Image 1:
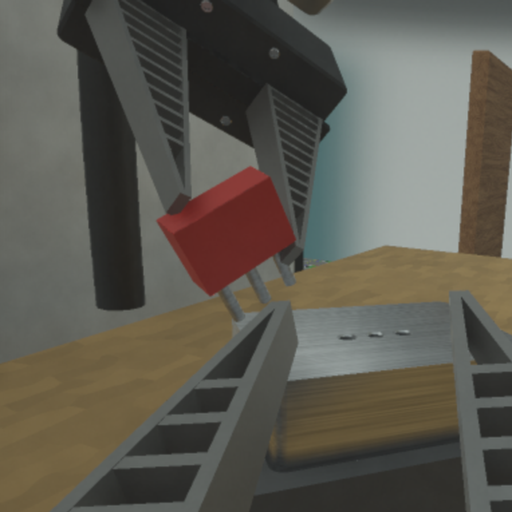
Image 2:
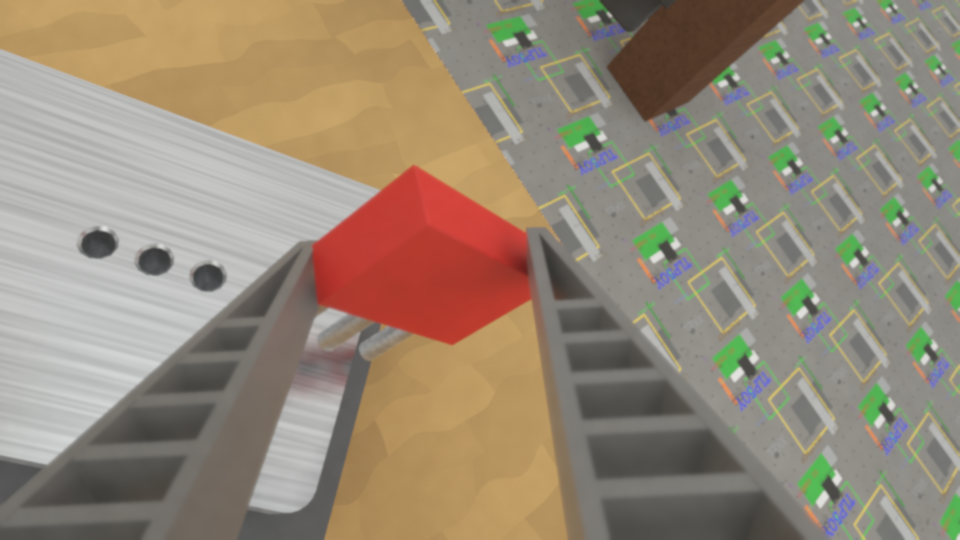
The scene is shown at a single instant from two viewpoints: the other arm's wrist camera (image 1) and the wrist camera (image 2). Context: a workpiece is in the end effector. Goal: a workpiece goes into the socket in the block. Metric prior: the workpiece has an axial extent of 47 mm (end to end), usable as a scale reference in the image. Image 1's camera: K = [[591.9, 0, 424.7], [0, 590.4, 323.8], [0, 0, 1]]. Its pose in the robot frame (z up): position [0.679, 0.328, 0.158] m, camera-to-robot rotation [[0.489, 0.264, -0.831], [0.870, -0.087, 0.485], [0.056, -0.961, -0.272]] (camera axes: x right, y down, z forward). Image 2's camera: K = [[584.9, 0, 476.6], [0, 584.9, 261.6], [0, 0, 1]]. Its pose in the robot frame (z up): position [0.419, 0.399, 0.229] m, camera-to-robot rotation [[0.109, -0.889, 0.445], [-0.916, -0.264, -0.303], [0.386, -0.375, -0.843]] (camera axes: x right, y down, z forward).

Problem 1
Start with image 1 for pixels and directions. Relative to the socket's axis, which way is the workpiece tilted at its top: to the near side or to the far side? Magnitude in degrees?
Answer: Near side, 29°
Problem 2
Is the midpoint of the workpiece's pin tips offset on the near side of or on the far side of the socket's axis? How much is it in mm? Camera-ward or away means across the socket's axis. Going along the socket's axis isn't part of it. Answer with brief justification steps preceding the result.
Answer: Image 1: bottom at (265, 299), socket at (375, 334)
Image 2: bottom at (325, 341), socket at (154, 259)
Let g be the gap along the axis, d the offset away from image 1's camera, and s the offset to the right in image 1
s ≈ -42.9 mm
In image 1 it looks 12.3 mm out along the axis: 0.96 g + 0.29 d + 0.03 s = 12.3
In image 2 it looks -23.6 mm out along the axis: 0.38 g - 0.62 d + 0.68 s = -23.6
Solving: g = 14.2 mm, d = -0.3 mm
Final answer: Near side, 0.3 mm
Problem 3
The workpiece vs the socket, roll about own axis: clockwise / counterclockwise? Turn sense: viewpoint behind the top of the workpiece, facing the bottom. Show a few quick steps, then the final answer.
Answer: Across its bottom, its midline runs from (234, 320) to (294, 279)
Matched to the socket, that would run from (230, 315) to (299, 284)
So it's rolled about 16° counterclockwise
Final answer: Counterclockwise
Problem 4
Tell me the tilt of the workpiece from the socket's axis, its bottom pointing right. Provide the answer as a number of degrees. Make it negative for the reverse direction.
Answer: 17
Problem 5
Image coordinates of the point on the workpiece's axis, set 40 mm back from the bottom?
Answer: (222, 215)
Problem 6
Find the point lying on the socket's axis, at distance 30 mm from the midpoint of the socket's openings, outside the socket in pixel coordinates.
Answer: (378, 261)
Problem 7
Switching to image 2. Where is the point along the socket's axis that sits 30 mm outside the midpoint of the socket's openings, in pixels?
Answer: (141, 198)
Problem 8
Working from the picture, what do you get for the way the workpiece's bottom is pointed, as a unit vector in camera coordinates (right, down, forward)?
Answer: [-0.76, 0.49, 0.43]
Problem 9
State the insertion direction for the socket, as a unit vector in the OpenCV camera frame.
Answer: [-0.39, 0.37, 0.84]
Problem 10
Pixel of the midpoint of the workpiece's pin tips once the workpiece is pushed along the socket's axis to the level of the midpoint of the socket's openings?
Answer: (315, 356)
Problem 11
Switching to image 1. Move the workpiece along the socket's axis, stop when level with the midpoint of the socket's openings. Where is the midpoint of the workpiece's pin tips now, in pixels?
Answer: (266, 334)
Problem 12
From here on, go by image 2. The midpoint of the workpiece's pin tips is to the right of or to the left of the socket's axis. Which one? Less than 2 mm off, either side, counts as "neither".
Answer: Right
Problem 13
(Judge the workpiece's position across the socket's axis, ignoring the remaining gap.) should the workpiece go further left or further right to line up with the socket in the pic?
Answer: further left
